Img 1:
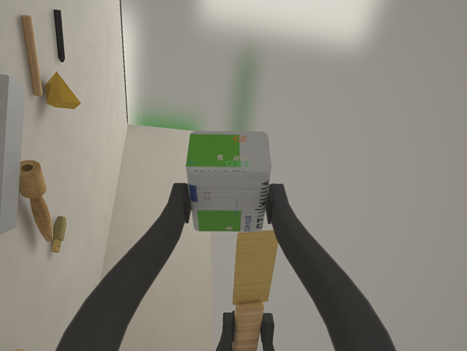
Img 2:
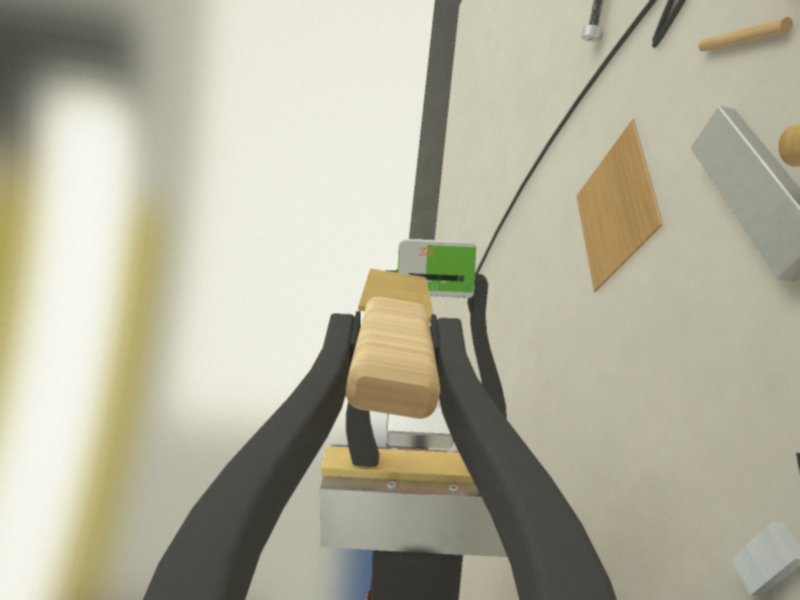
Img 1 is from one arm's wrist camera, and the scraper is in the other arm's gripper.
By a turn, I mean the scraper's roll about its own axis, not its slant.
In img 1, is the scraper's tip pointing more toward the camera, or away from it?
Toward
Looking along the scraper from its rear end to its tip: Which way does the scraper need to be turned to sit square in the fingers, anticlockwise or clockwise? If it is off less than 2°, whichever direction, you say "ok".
Anticlockwise
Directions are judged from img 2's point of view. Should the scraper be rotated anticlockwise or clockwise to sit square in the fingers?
Anticlockwise
